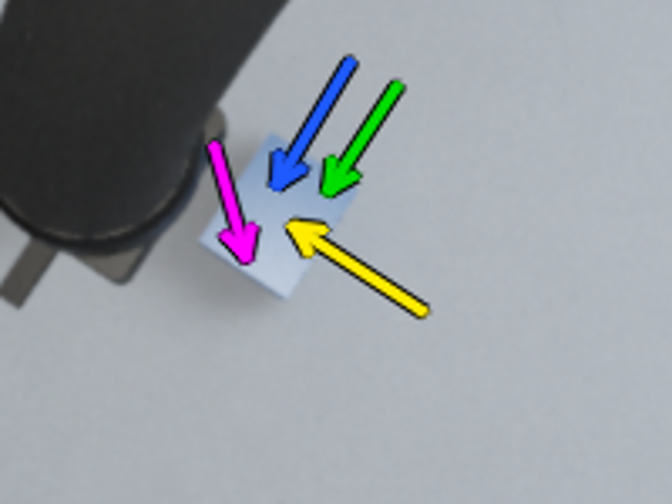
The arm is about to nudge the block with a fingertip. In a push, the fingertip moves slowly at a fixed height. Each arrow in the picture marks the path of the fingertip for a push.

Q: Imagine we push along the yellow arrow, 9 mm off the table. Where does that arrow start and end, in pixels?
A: From (422, 311) to (293, 226)

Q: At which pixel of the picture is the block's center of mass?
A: (278, 217)

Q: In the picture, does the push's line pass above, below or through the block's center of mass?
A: Through it

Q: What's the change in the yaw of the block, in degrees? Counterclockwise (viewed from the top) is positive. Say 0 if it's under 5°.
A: 0
